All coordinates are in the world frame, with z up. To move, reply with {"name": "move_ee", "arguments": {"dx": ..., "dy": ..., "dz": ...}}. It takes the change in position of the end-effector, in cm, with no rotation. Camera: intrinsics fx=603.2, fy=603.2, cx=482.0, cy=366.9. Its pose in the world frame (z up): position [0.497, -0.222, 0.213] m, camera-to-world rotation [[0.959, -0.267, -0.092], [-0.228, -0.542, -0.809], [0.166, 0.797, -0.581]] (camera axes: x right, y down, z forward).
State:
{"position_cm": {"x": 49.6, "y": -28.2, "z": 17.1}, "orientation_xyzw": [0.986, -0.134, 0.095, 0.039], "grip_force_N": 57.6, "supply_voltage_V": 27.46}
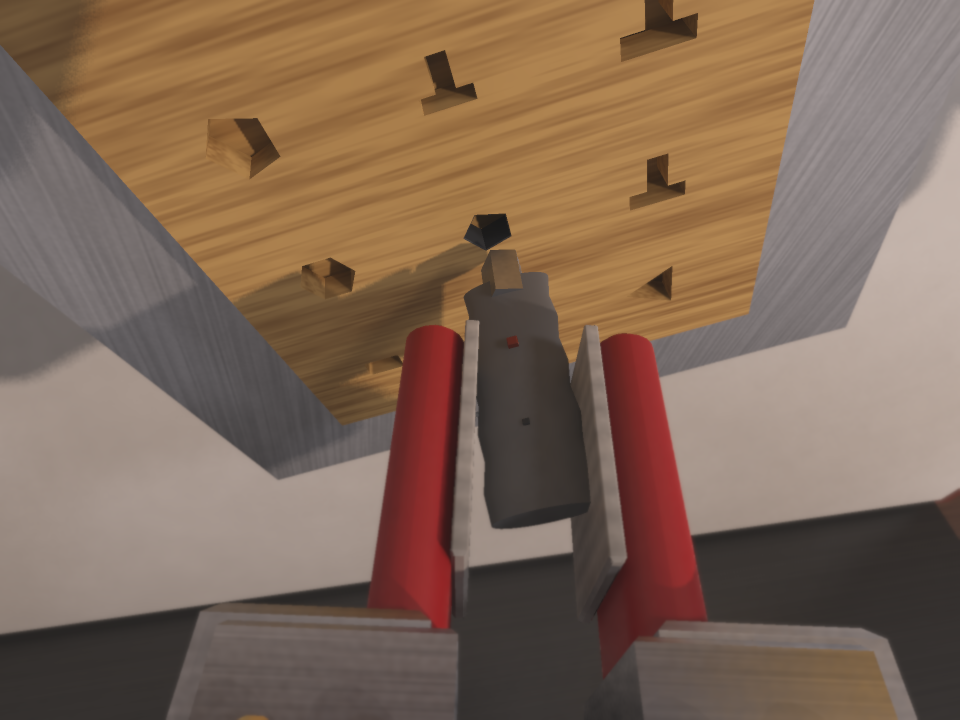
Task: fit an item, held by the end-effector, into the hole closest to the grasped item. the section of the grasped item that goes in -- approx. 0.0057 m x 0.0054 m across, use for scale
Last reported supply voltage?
27.46 V

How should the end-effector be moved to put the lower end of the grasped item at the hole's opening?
{"name": "move_ee", "arguments": {"dx": -0.1, "dy": 0.2, "dz": -0.4}}
